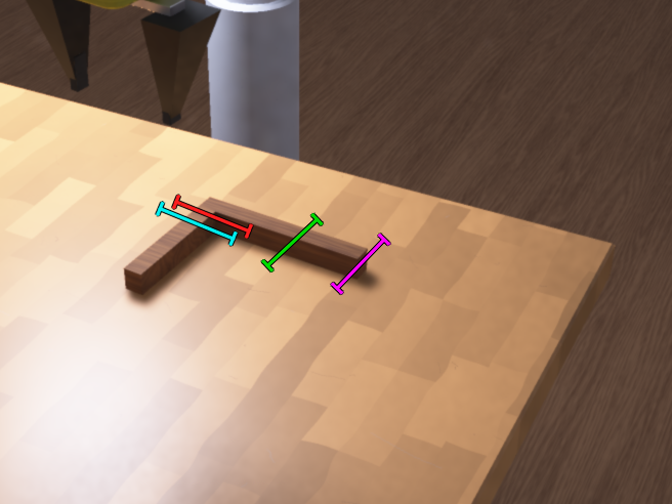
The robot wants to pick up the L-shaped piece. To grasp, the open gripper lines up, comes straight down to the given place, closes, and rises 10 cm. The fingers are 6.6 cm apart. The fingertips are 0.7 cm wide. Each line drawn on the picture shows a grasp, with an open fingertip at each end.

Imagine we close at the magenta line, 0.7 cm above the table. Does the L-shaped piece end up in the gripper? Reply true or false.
true
